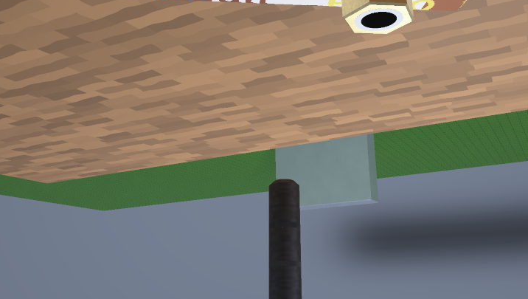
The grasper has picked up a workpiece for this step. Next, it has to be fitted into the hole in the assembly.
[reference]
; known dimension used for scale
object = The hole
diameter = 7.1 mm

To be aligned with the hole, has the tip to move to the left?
no
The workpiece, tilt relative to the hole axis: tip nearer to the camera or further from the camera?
further
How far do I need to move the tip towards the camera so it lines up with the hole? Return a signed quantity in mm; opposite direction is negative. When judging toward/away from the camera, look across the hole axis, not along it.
12.5
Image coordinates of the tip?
(284, 181)
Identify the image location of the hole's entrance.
(378, 20)
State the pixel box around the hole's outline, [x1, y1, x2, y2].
[360, 11, 396, 28]
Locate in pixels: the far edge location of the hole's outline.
(377, 28)
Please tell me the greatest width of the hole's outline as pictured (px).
36 px
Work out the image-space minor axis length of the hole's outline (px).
16 px
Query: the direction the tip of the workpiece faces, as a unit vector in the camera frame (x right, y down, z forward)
[-0.01, -0.93, 0.37]
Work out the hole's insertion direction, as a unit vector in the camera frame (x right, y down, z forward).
[-0.03, -0.96, 0.28]
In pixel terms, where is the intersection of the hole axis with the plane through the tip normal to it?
(390, 164)
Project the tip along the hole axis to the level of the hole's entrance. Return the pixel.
(280, 52)
